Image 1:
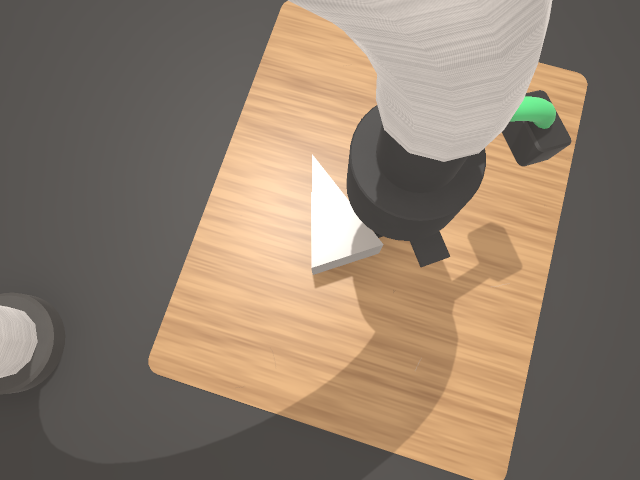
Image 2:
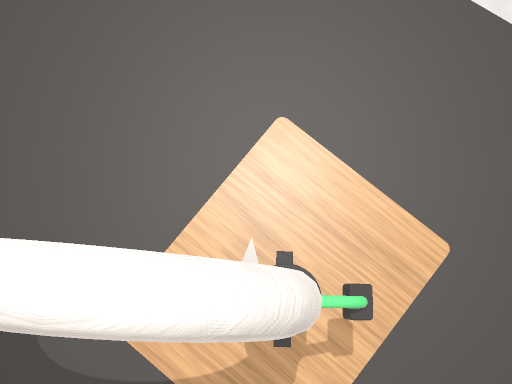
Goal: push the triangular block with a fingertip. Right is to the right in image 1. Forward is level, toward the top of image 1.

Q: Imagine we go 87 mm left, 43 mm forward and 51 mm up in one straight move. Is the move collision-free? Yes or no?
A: No
